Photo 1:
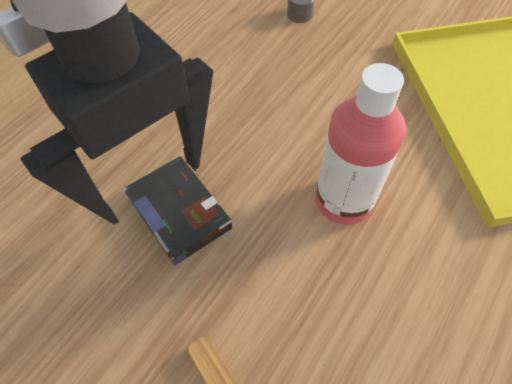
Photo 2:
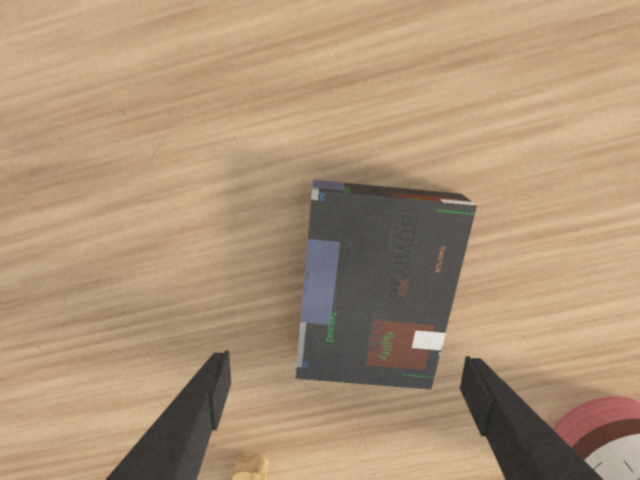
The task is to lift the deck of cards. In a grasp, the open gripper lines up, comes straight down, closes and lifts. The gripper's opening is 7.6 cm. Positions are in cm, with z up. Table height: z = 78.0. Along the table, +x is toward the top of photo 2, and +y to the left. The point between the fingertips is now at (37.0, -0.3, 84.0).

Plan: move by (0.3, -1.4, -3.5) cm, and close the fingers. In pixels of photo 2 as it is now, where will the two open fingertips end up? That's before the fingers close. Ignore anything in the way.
(284, 304) and (470, 308)

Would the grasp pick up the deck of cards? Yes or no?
No
